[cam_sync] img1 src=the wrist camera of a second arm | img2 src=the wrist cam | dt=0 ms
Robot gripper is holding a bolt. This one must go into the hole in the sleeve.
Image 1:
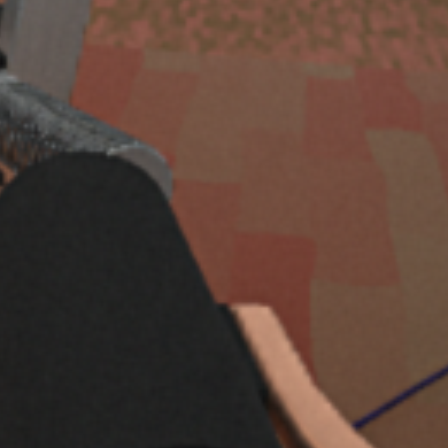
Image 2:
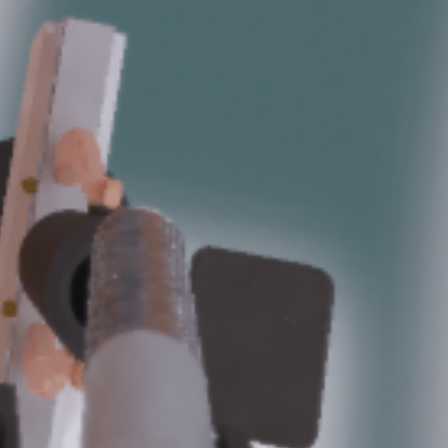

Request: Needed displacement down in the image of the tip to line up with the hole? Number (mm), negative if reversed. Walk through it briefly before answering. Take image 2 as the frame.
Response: Tip at [138, 248], hole at [116, 295]
Gap along the axis ≈ 13.9 mm
Pushed straight in, it lands at [125, 244]
Its miss has a component of 51.2 px up in the image
Scale that way ≈ 5.71 px/mm
Offset = 51.2 / 5.71 = 9.0 mm
Answer: 9.0
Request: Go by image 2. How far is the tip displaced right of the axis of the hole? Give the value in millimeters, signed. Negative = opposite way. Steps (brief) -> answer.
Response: Tip at [138, 248], hole at [116, 295]
Gap along the axis ≈ 13.9 mm
Pushed straight in, it lands at [125, 244]
Its miss has a component of 10.9 px right
Scale that way ≈ 5.46 px/mm
Offset = 10.9 / 5.46 = 2.0 mm
Answer: 2.0
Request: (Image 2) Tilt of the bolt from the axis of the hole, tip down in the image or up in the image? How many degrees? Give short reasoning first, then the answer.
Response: Tip at [138, 248]
50 mm back along its center line: [144, 385]
If it were straight, that would be at [203, 272]
The difference has a component of 115.5 px down in the image
At about 8.14 px/mm, that's 115.5 / 8.14 = 14.2 mm
Its rear end leans asin(14.2 / 50) = 16° that way, so its tip points up in the image
Answer: 16 degrees up
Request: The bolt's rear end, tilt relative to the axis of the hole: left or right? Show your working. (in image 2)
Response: Tip at [138, 248]
50 mm back along its center line: [144, 385]
If it were straight, that would be at [203, 272]
The difference has a component of 59.2 px left
At about 7.71 px/mm, that's 59.2 / 7.71 = 7.7 mm
Its rear end leans asin(7.7 / 50) = 9° that way, so its tip points right
Answer: Left
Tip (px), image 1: [130, 194]
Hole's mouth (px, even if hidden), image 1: [79, 240]
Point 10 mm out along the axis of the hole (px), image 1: [71, 209]
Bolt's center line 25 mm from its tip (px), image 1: [63, 153]
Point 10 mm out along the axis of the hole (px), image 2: [124, 301]
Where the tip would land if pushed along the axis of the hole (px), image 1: [146, 236]
